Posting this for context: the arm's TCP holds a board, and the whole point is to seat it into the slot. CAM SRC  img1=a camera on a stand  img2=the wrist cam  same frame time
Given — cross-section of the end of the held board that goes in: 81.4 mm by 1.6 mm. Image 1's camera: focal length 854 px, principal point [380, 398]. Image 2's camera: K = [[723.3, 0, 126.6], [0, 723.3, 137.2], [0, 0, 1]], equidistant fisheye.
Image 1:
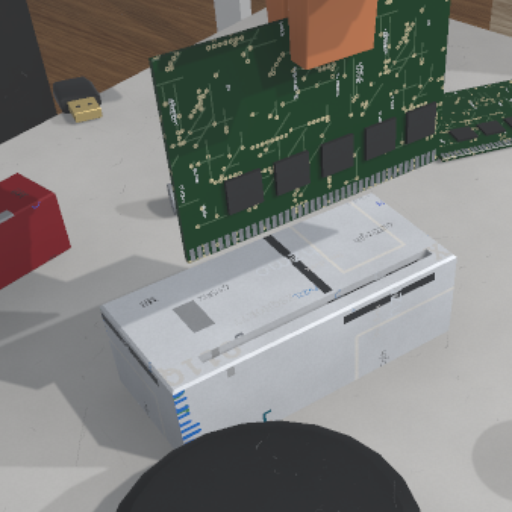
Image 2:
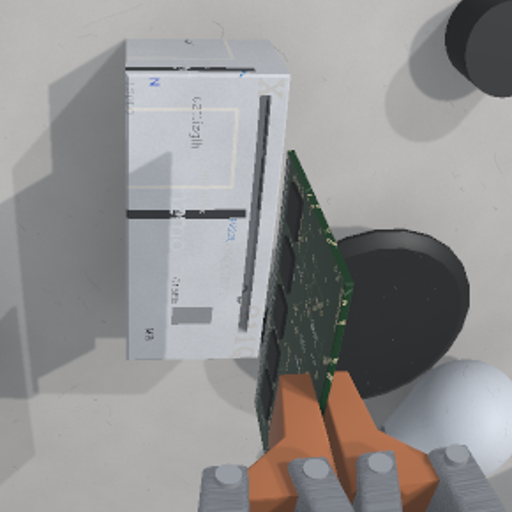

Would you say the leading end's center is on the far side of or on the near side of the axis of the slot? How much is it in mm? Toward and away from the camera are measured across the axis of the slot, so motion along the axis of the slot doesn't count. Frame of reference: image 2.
near side, 0.5 mm

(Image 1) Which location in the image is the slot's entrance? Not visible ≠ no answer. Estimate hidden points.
[322, 302]

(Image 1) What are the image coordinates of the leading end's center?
[321, 207]

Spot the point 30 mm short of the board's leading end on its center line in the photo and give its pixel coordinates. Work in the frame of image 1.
[317, 102]

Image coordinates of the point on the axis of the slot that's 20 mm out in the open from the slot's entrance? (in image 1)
[321, 247]

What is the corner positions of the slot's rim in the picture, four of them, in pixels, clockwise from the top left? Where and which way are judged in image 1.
[198, 356], [425, 249], [431, 254], [204, 362]

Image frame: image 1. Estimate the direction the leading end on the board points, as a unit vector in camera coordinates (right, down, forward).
[-0.02, 0.68, 0.73]

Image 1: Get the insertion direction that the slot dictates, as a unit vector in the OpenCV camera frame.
[-0.02, 0.68, 0.73]

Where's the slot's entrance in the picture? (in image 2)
[254, 225]

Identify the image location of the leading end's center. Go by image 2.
[273, 291]

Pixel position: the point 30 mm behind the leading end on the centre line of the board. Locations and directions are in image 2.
[294, 370]

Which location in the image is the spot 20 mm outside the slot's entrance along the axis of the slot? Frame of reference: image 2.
[265, 263]

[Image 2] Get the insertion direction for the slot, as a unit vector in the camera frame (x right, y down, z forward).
[0.00, -0.42, 0.91]

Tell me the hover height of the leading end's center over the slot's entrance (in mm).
33.2 mm

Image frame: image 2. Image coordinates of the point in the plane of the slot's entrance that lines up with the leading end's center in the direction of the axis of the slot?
[254, 224]

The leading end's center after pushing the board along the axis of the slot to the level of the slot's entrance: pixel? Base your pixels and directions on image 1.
[324, 301]
